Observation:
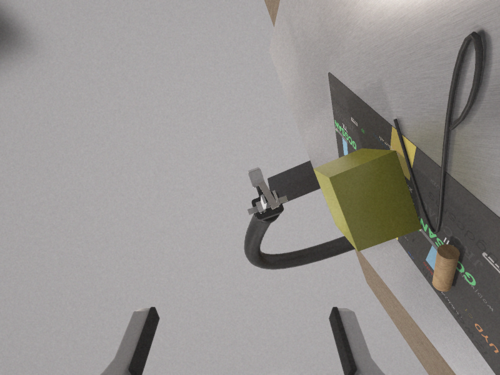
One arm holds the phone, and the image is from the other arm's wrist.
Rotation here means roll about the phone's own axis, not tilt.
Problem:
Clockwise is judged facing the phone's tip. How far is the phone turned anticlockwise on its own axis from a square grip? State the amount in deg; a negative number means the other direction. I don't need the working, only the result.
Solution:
9.5
